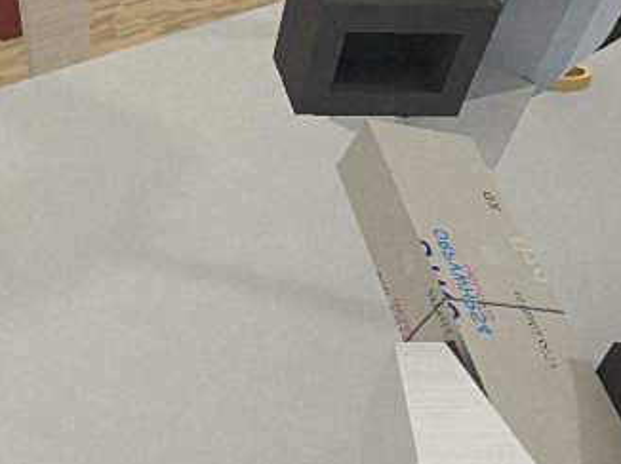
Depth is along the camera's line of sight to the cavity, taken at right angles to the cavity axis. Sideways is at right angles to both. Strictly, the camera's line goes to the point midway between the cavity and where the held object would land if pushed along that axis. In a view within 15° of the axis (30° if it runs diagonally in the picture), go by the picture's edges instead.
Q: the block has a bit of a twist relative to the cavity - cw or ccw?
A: cw
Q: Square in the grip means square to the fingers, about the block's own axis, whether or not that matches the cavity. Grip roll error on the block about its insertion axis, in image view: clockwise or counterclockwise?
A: clockwise
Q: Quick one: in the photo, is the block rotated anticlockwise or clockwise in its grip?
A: It's rotated clockwise in its grip.
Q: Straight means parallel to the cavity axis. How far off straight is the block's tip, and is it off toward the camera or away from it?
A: 7°, toward the camera
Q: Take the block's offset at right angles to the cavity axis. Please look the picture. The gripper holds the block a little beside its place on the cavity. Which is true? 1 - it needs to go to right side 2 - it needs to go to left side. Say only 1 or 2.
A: 1
